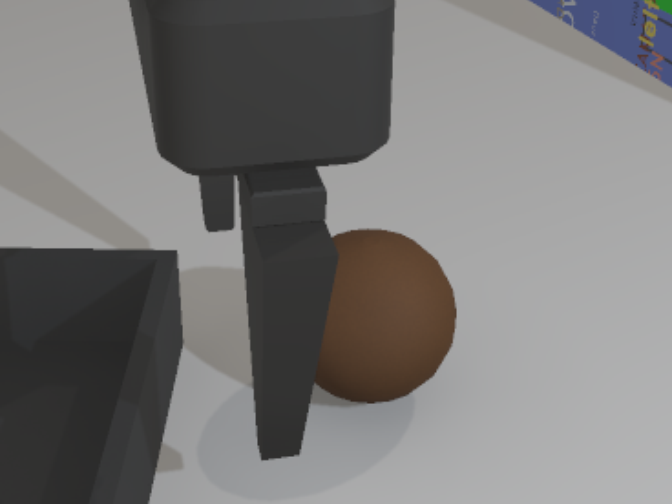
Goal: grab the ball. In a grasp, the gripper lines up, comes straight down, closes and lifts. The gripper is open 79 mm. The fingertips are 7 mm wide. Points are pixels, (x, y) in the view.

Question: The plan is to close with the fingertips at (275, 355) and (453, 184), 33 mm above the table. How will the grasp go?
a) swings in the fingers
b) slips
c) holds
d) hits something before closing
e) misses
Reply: b
